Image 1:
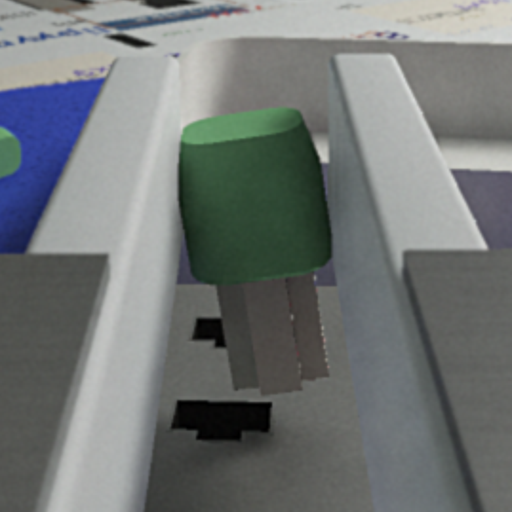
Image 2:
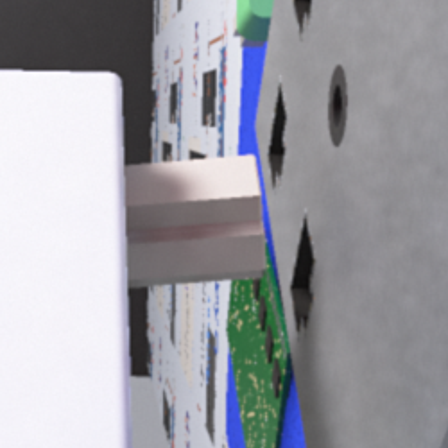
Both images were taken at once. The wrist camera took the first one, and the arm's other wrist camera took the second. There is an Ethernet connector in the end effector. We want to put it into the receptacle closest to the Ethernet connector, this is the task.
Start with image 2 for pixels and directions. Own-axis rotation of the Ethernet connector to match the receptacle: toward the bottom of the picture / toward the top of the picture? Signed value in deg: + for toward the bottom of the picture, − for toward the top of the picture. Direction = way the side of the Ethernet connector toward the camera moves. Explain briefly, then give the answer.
Across its tip, its midline runs from (258, 174) to (261, 256)
Matched to the receptacle, that would run from (259, 176) to (261, 254)
So it's rolled about 4° toward the top of the picture
Final answer: +4
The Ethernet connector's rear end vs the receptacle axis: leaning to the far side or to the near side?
Far side
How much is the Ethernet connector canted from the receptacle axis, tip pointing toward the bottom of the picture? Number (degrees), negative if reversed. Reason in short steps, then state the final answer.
Tip at (260, 216)
10 mm back along its center line: (166, 224)
If it were straight, that would be at (166, 215)
The difference has a component of 9.0 px toward the bottom of the picture
At about 9.41 px/mm, that's 9.0 / 9.41 = 1.0 mm
Its rear end leans asin(1.0 / 10) = 6° that way, so its tip points toward the top of the picture
Final answer: -6
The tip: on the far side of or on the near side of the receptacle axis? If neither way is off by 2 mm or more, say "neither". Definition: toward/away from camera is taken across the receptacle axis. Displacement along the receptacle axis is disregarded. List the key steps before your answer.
Image 2: tip at (260, 216), receptacle at (301, 275)
Image 1: tip at (281, 372), receptacle at (222, 415)
Let g be the gap along the axis, d the offset away from image 2's camera, and s the offset downward in image 2
s ≈ -6.2 mm
In image 2 it looks 4.3 mm out along the axis: 0.98 g + 0.19 d = 4.3
In image 1 it looks 7.3 mm across the axis (right is positive): -0.65 d - 0.76 s = 7.3
Solving: g = 5.2 mm, d = -4.0 mm
Final answer: Near side
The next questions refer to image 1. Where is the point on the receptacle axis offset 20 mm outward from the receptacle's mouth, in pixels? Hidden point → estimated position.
(219, 265)
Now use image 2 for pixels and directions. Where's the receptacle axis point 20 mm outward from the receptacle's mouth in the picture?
(118, 272)
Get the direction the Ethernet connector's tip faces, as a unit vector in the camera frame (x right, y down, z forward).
[0.99, -0.08, -0.08]
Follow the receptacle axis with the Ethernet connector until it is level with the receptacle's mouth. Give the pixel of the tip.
(309, 217)
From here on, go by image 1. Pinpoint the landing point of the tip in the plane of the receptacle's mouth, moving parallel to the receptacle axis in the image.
(281, 410)
